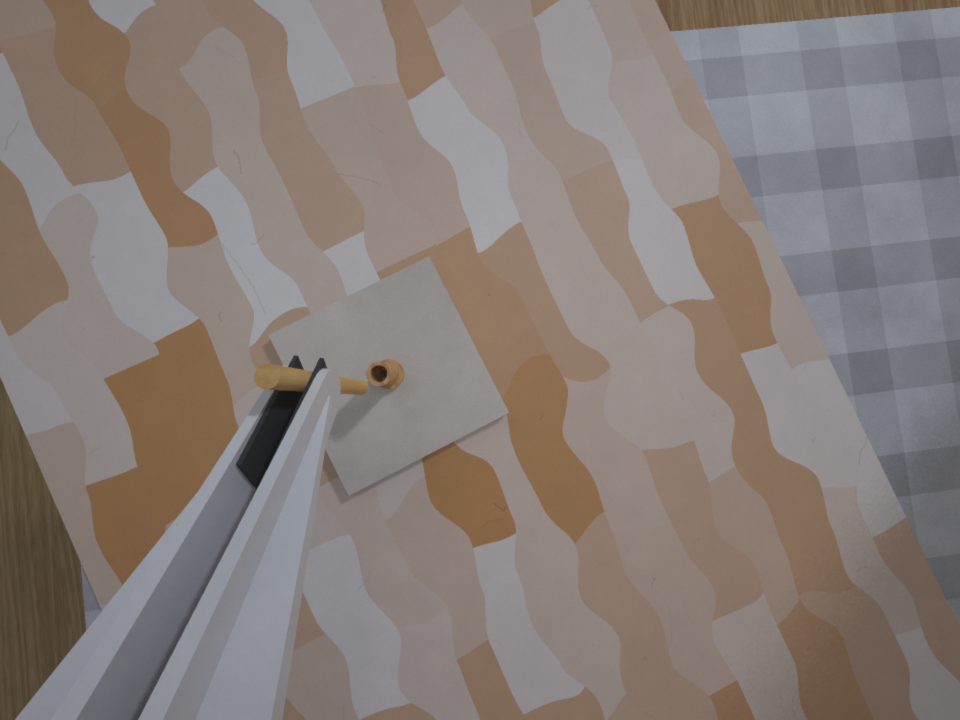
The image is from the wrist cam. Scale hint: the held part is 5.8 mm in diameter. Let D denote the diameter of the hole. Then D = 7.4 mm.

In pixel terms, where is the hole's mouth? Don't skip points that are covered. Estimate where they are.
[378, 373]
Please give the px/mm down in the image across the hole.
2.3
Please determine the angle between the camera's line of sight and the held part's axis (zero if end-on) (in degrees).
18 degrees
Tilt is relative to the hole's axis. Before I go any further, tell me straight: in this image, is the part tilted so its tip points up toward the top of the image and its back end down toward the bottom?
No
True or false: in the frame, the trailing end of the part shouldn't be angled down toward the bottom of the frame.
False
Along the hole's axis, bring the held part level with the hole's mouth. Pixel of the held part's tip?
[370, 386]
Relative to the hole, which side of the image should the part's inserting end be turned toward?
Left
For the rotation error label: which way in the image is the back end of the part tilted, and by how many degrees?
Left, 3°
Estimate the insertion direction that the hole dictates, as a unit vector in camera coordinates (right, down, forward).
[-0.04, 0.04, 1.00]
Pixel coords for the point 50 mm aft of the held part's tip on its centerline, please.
[303, 380]
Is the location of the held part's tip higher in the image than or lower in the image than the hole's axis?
Lower
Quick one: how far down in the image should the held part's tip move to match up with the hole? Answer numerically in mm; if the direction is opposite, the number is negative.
-5.6
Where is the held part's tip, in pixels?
[361, 387]
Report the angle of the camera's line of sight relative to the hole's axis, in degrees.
12 degrees
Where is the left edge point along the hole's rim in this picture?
[370, 373]
